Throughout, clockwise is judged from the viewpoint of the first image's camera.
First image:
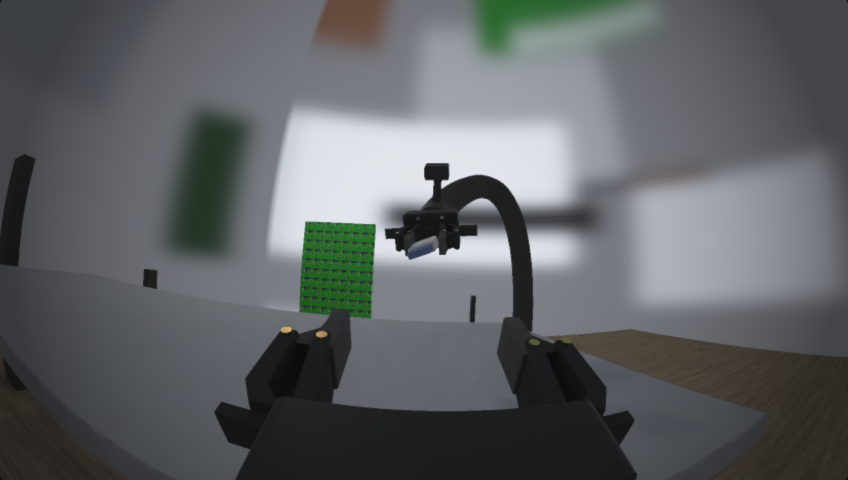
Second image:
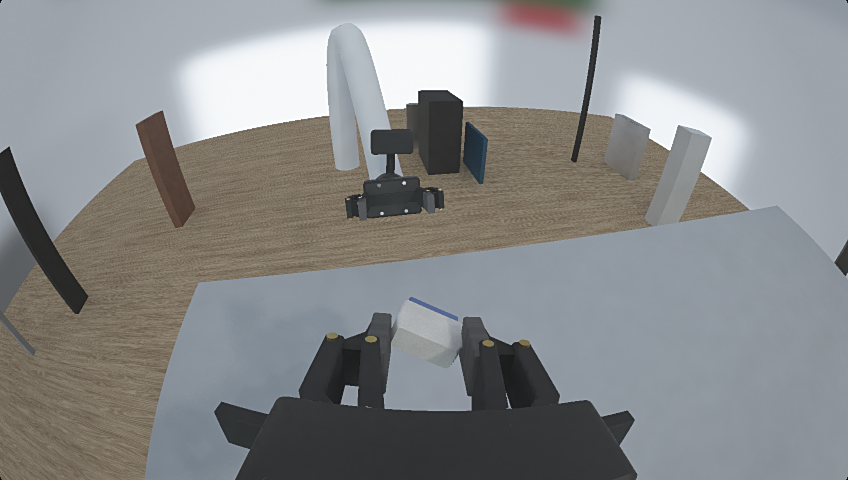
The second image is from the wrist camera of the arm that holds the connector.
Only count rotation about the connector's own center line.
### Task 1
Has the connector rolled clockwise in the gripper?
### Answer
no
